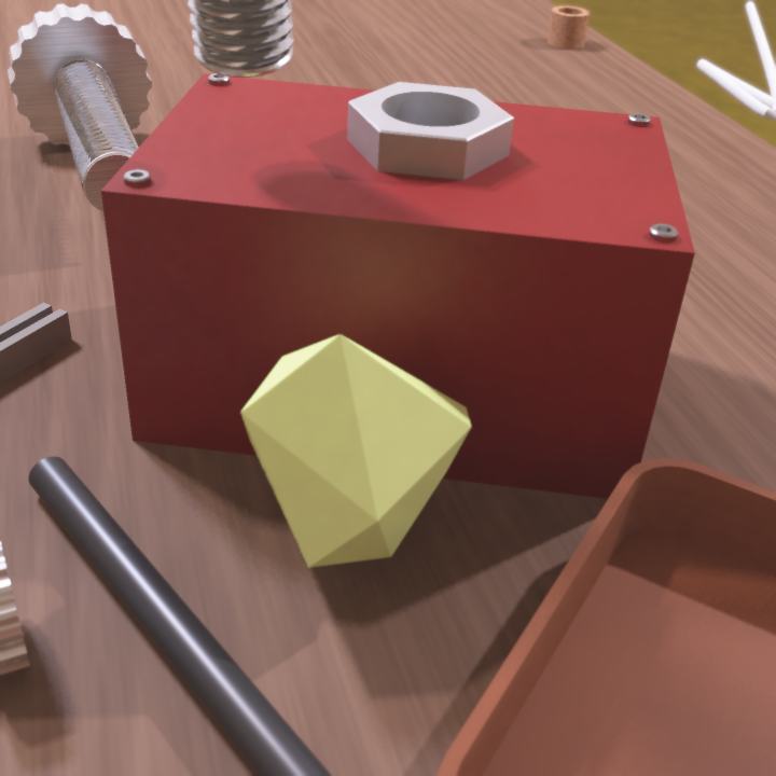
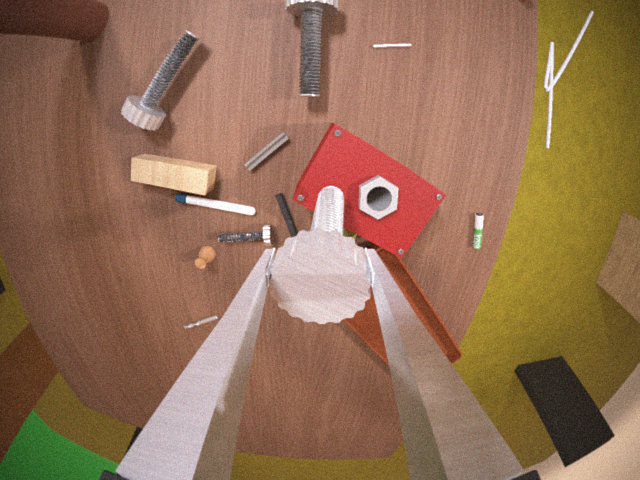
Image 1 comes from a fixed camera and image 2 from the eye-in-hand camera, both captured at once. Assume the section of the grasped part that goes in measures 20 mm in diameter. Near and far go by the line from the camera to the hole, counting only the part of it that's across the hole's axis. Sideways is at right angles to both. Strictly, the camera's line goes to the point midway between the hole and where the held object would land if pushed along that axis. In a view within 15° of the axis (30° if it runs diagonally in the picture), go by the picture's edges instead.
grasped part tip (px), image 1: (245, 55)
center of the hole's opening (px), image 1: (430, 108)
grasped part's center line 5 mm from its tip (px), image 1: (242, 31)
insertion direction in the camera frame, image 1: [-0.05, 0.81, 0.58]
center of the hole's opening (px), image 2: (379, 198)
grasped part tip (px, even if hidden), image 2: (331, 197)
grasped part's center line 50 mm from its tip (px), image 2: (326, 231)
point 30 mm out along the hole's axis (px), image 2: (387, 211)
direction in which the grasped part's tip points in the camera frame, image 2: [0.09, -0.54, 0.83]
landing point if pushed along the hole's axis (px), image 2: (330, 193)
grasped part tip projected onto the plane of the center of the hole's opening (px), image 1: (247, 117)
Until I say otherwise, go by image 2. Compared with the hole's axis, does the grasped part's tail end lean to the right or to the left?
left
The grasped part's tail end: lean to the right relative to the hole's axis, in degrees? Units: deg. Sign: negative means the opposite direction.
-8.0
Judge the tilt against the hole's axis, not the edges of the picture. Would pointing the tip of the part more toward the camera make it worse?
Yes
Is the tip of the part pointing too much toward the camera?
Yes
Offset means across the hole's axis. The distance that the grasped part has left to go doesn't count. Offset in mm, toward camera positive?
20.2 mm
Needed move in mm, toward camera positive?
-20.2 mm
